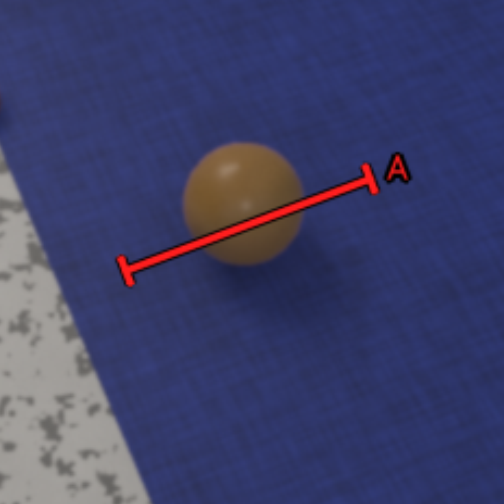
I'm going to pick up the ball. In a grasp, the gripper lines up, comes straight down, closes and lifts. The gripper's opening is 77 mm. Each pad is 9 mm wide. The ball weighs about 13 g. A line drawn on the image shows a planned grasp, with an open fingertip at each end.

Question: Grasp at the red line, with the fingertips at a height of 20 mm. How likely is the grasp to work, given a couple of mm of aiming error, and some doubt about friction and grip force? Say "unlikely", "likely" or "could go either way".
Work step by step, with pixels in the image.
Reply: Open fingertips: [125, 270] and [370, 178]
Way in: clear.
The fingers overlap it by 14 mm from their tips.
Width at the pads: 31 mm
Once gripped, the pads press on it about 20° from head-on.
Weight: about 13 g
Center of mass: [243, 204], 9 mm horizontally from the middle of where it's gripped
The pads can hold that.
Answer: likely
